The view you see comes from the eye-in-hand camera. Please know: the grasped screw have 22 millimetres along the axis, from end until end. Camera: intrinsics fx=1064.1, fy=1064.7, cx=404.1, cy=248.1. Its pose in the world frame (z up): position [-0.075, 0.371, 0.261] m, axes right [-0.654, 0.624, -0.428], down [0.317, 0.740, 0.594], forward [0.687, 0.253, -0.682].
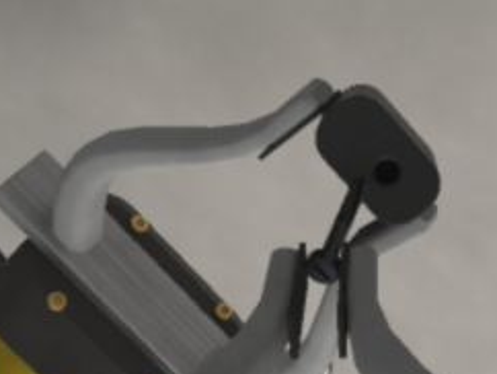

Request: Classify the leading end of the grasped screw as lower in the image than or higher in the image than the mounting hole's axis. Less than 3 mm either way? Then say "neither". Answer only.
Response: neither
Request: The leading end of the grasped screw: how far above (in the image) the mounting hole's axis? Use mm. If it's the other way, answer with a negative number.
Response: -0.2
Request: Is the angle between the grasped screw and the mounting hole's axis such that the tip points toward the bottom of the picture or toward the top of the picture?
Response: up
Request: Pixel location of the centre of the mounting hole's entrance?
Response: (387, 172)
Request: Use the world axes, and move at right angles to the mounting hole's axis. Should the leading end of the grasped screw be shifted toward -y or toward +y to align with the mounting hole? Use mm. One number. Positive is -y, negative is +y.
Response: -2.7
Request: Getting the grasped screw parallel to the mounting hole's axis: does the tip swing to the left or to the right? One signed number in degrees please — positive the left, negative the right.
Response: 15
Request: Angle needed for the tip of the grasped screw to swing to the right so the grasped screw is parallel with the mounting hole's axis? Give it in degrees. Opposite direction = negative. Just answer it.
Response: -15
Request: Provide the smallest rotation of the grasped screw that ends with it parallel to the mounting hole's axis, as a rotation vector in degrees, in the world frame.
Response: [11, -30, 6]
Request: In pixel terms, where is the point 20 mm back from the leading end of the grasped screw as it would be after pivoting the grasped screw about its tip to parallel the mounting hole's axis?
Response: (358, 207)
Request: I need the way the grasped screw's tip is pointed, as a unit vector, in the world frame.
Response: [0.11, -0.16, -0.98]
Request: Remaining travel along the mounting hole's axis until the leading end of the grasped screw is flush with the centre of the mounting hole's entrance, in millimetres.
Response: Hard to tell when looking along the axis: about 0 to 20 mm. A look from the side would help.
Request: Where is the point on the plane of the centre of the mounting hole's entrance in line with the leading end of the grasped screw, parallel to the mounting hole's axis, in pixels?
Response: (361, 173)
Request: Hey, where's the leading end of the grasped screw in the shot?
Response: (361, 181)
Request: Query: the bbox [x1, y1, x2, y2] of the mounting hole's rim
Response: [374, 159, 399, 185]
